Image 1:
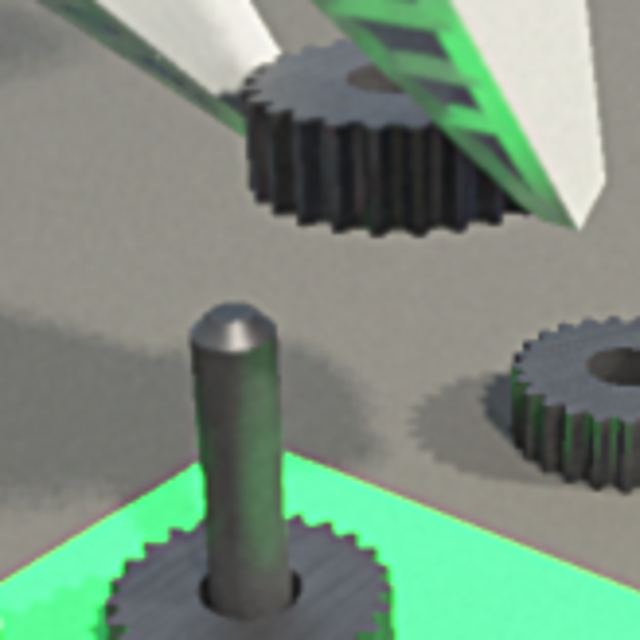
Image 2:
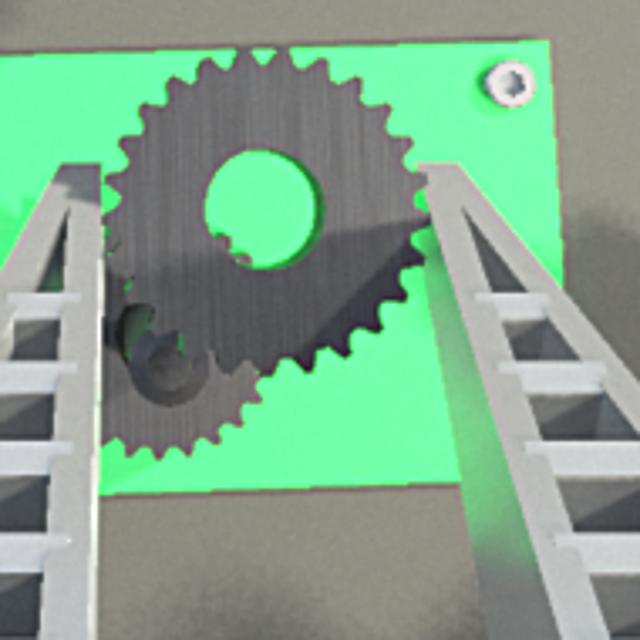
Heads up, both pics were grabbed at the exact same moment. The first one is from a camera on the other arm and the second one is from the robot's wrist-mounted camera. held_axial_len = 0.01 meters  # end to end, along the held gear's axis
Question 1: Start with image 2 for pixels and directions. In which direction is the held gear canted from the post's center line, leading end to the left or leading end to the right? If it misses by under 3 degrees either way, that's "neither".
neither
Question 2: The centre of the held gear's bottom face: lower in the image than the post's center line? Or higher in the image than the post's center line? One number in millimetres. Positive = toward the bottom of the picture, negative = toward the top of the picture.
-16.2
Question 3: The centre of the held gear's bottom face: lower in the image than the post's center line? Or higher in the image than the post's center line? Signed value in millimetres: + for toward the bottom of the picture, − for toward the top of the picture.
-16.2
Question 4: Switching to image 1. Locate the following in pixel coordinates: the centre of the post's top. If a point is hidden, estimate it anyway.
[232, 312]
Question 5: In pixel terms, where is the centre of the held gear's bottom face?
[405, 178]
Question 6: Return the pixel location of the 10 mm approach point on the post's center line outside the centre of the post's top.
[225, 214]
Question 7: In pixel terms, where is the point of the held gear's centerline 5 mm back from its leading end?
[404, 128]
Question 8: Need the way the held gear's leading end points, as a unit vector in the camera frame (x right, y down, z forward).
[0.05, 0.91, 0.41]
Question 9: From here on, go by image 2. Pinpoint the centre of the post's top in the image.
[169, 367]
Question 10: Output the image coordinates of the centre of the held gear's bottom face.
[257, 208]
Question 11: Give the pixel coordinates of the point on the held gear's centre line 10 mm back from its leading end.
[266, 209]
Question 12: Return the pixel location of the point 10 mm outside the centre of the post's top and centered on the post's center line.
[173, 380]
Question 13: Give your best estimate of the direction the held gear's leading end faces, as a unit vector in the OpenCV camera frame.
[0.00, 0.14, 0.99]
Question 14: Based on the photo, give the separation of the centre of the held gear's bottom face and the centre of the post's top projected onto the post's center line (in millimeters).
10.2
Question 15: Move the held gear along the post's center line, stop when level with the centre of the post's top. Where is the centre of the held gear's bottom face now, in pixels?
[248, 206]
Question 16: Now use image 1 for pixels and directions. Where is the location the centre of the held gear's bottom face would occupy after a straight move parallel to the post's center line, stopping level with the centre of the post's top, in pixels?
[407, 276]
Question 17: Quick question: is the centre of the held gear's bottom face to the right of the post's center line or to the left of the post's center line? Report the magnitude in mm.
16.9 mm right
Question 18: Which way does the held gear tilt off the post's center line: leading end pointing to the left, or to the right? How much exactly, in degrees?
0 degrees
